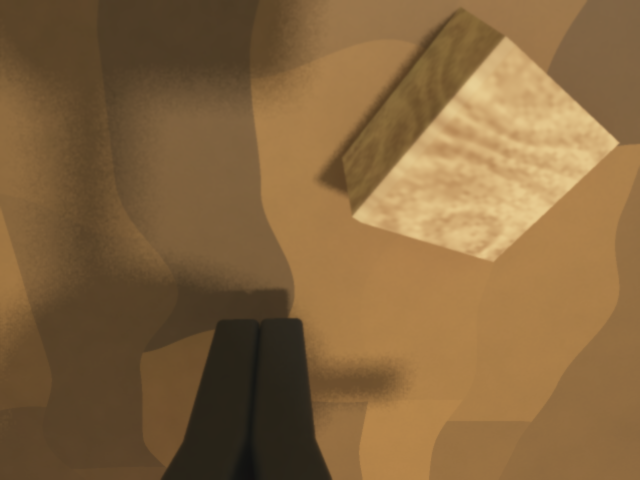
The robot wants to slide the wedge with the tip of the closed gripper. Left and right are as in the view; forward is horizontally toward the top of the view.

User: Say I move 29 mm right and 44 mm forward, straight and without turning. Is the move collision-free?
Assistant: No.
